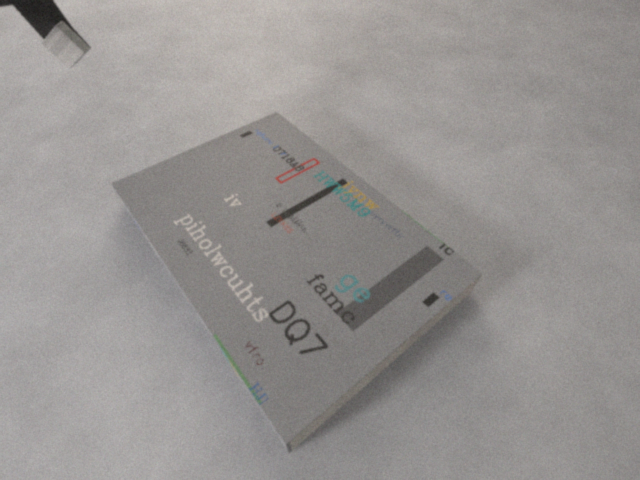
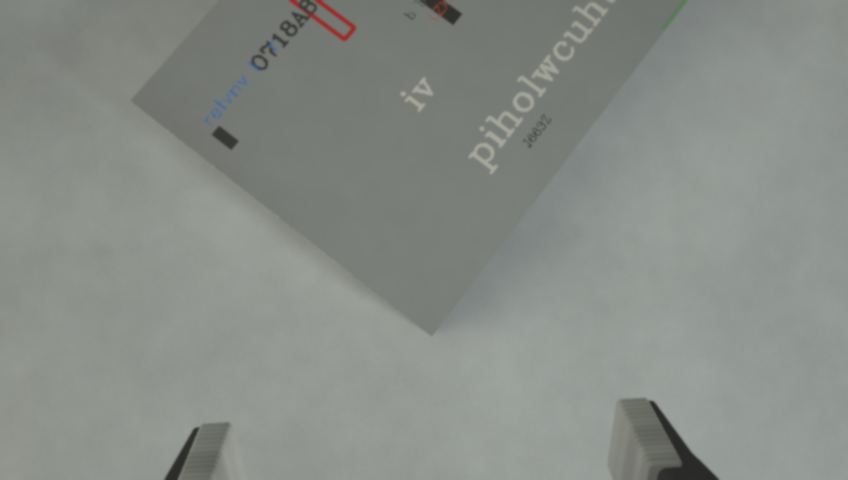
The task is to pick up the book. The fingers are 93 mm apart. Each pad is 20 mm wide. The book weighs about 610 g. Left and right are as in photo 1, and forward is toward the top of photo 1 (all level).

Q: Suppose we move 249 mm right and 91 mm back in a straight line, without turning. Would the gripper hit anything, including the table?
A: No.
